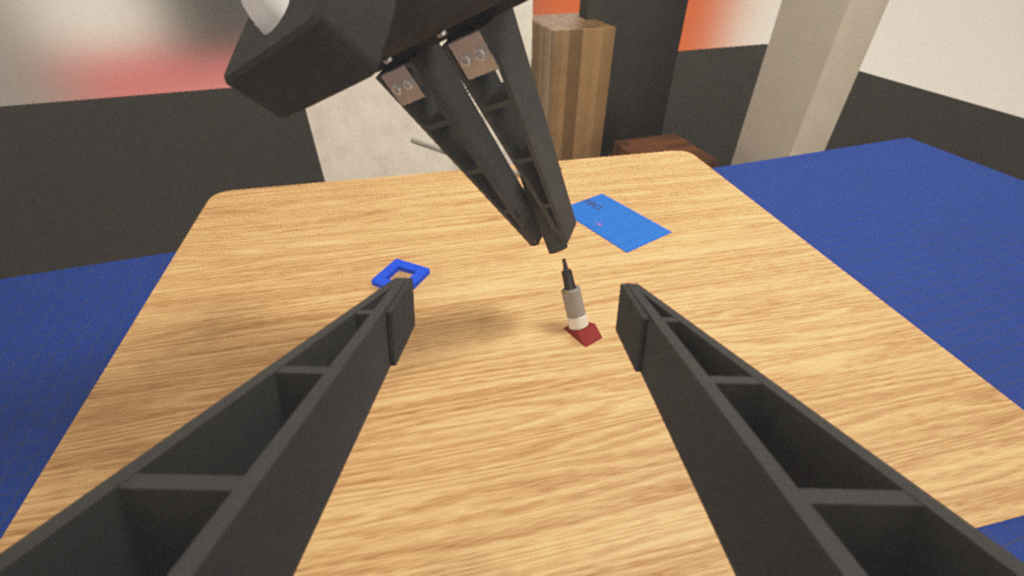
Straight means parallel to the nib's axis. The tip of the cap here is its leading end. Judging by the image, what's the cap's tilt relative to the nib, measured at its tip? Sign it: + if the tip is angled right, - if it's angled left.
7.7°

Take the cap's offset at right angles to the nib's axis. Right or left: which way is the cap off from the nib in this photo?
It's off to the left.

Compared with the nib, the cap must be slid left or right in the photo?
Right
